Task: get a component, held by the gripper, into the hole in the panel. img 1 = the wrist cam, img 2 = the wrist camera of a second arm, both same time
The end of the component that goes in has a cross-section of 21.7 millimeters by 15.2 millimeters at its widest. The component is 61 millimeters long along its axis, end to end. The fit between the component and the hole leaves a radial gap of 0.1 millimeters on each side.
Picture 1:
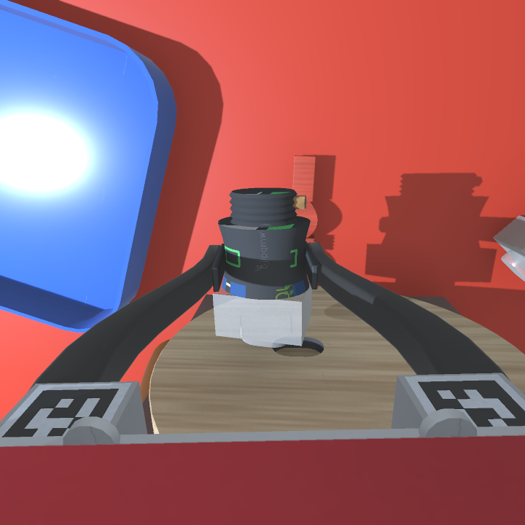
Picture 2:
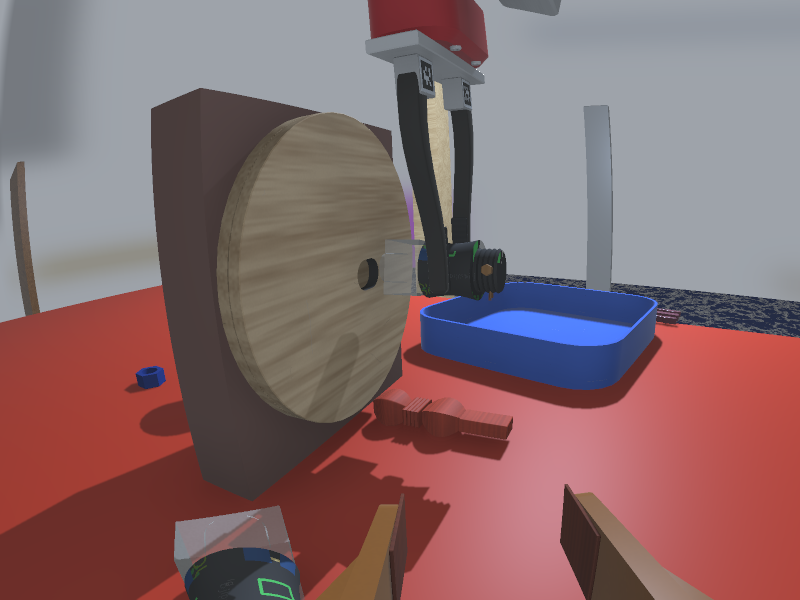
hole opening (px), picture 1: (297, 346)
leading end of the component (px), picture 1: (266, 337)
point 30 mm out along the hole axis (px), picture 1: (298, 280)
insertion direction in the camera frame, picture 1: [0.03, 0.95, 0.31]
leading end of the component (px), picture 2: (388, 267)
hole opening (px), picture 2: (368, 274)
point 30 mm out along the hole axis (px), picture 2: (423, 275)
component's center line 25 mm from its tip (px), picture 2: (432, 268)
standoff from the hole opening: 4.8 mm
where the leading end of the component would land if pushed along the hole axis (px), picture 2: (380, 267)
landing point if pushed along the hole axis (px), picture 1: (266, 347)
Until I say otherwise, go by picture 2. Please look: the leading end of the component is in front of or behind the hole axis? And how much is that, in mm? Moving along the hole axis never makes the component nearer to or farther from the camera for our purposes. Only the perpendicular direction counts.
12.7 mm behind
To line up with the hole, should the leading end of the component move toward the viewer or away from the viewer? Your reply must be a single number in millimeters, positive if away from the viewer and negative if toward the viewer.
-12.7
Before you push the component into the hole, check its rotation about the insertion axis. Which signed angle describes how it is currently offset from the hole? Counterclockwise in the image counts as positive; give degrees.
-10°
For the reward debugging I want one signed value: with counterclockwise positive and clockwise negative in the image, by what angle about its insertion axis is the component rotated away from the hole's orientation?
-10°
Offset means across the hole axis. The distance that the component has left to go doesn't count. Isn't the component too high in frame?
Yes
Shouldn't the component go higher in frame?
No
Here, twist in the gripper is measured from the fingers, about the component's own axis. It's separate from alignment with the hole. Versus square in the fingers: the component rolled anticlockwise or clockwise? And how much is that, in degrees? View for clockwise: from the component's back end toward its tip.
15 degrees clockwise
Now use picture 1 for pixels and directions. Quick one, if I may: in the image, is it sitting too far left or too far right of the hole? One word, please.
left
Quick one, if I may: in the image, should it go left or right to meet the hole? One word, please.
right
